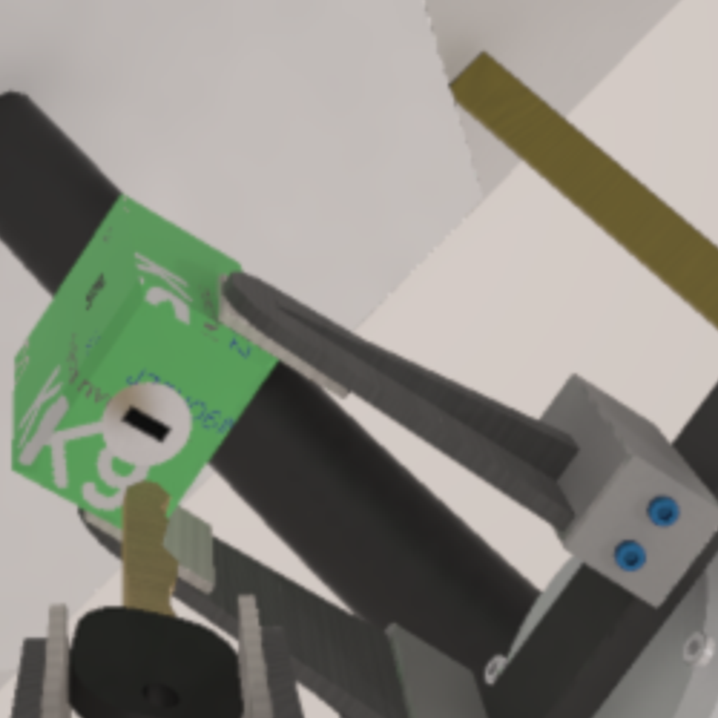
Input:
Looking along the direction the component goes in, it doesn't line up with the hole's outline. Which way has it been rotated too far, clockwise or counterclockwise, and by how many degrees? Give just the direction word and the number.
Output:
counterclockwise 19
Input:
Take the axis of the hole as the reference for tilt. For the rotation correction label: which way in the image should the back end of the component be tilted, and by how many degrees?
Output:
Right, 3°
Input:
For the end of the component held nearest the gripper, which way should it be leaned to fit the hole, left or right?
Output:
right
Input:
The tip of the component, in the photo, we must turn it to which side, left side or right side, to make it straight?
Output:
left
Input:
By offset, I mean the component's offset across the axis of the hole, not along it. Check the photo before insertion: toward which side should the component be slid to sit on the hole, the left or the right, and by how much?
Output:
The right, 1 mm
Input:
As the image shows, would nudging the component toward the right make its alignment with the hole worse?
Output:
No
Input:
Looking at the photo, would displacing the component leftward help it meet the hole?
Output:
No
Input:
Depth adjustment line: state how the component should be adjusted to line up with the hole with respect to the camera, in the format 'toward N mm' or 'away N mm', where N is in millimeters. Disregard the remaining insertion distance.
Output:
toward 4 mm
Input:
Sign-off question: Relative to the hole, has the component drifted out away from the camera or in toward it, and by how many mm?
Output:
Out away from the camera, 4 mm
